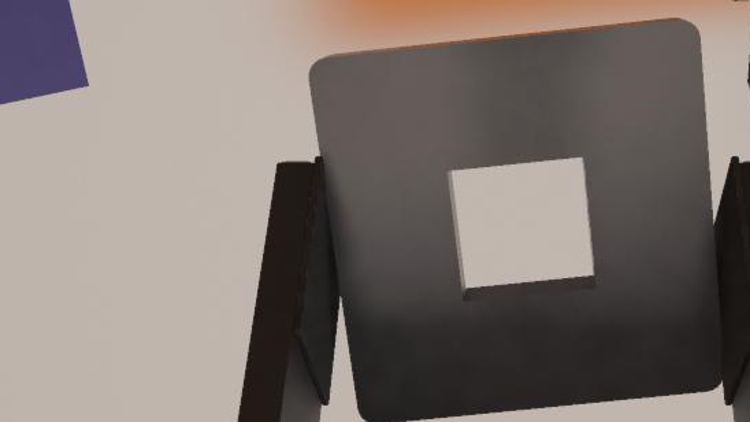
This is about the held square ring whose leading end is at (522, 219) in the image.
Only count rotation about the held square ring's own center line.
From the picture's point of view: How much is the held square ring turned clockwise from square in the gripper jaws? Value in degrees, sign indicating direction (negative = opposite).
-6.0
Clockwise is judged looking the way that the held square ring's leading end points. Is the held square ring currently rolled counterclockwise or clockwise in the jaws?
counterclockwise
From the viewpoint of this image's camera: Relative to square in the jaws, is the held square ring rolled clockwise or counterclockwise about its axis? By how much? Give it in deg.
counterclockwise, 6.0 deg
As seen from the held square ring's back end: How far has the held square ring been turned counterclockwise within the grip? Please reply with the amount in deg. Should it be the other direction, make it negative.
6.0
